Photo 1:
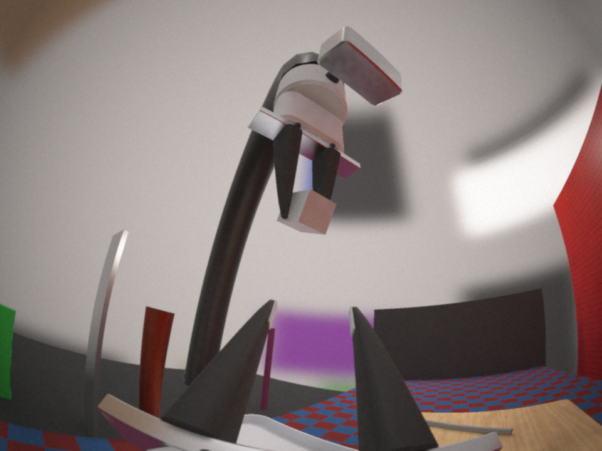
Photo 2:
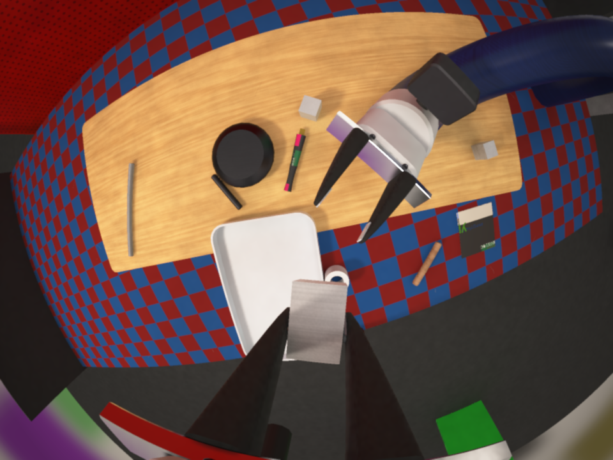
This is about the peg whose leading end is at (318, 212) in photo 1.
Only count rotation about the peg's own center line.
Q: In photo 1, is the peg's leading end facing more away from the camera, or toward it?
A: Toward
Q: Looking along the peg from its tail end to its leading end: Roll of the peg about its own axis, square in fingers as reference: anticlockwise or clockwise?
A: Anticlockwise
